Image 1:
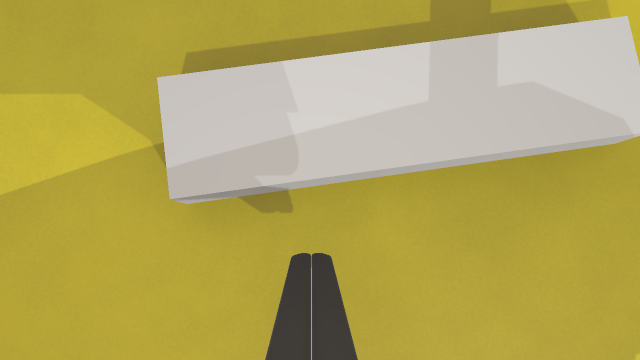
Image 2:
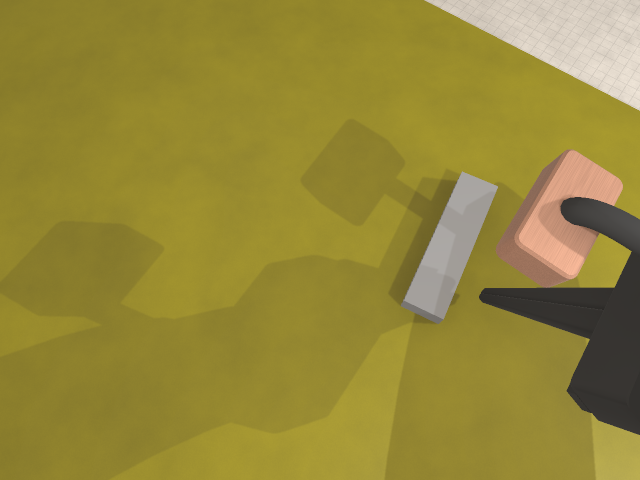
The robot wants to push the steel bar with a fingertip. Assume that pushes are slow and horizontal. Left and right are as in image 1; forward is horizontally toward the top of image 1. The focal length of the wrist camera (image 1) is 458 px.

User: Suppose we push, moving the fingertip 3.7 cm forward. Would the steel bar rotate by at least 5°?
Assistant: Yes.

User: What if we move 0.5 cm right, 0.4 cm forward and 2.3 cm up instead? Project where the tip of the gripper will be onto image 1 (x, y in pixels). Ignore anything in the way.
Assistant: (337, 247)
